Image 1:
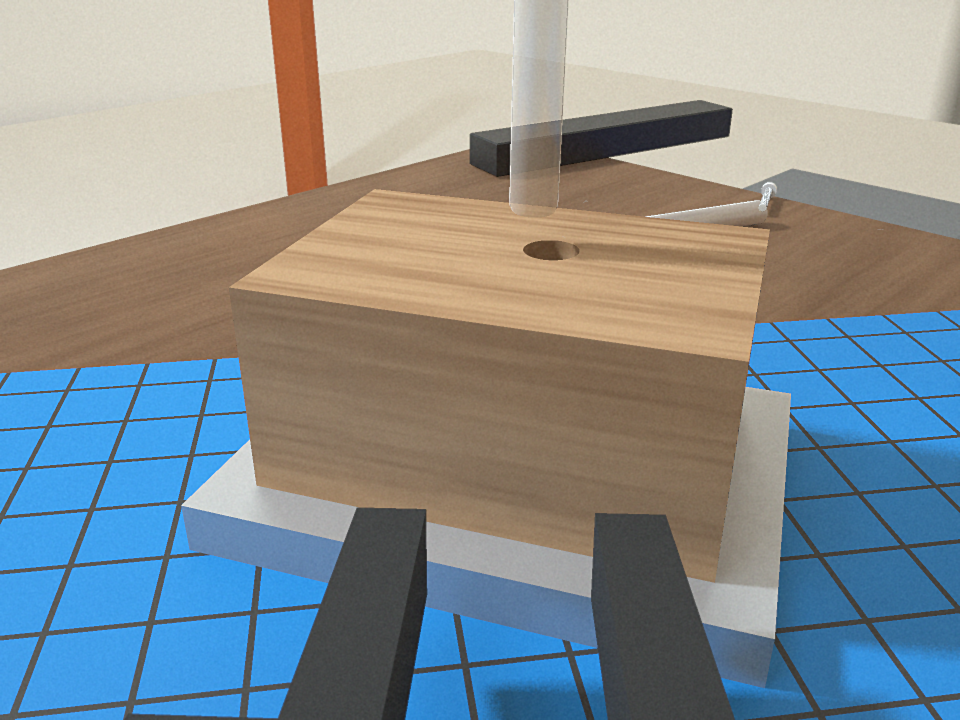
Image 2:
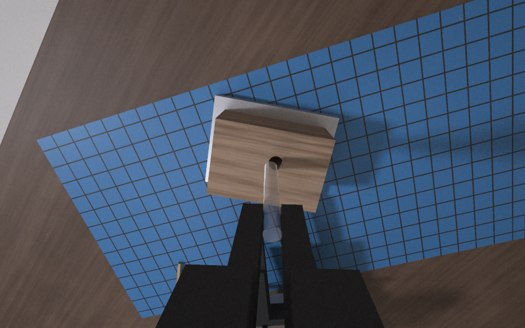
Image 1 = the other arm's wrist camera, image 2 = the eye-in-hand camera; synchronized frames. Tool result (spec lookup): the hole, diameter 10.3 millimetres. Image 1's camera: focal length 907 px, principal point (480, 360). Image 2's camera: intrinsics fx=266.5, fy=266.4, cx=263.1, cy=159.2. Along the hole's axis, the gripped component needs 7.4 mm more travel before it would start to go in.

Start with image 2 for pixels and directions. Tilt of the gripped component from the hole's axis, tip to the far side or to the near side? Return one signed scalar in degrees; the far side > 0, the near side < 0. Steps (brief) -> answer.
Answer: If it were straight, the gripped component would be seen about 21° from end-on
It's seen about 24° from end-on
Its back end leans 24 - 21 = 3° to the far side, so its tip points to the near side
So: -3
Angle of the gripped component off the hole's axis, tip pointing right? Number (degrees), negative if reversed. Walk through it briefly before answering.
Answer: Tip at (270, 166)
50 mm back along its center line: (271, 206)
If it were straight, that would be at (270, 201)
The difference has a component of 1.3 px right
At about 1.97 px/mm, that's 1.3 / 1.97 = 0.7 mm
Its back end leans asin(0.7 / 50) = 1° that way, so its tip points left
So: -1
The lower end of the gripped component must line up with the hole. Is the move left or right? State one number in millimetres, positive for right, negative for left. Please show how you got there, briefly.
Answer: Tip at (270, 166), hole at (275, 163)
Gap along the axis ≈ 7.4 mm
Pushed straight in, it lands at (270, 163)
Its miss has a component of 4.9 px left
Scale that way ≈ 1.41 px/mm
Offset = 4.9 / 1.41 = 3.5 mm
So: 3.5
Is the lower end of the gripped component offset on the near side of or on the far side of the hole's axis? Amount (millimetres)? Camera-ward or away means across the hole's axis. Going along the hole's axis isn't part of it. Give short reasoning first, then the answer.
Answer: Image 2: tip at (270, 166), hole at (275, 163)
Image 1: tip at (533, 209), hole at (551, 250)
Let g be the gap along the axis, d the offset away from image 2's camera, and s the offset to the right in image 2
s ≈ -3.4 mm
In image 2 it looks 2.3 mm out along the axis: 0.34 g + 0.94 d + 0.02 s = 2.3
In image 1 it looks 7.1 mm out along the axis: 0.94 g - 0.35 d - 0.01 s = 7.1
Solving: g = 7.5 mm, d = -0.2 mm
So: 0.2 mm to the near side
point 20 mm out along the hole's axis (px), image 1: (555, 139)
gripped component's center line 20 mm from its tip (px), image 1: (537, 96)
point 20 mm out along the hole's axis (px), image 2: (276, 173)
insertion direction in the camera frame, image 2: [0.03, -0.33, 0.94]
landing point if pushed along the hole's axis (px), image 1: (532, 248)
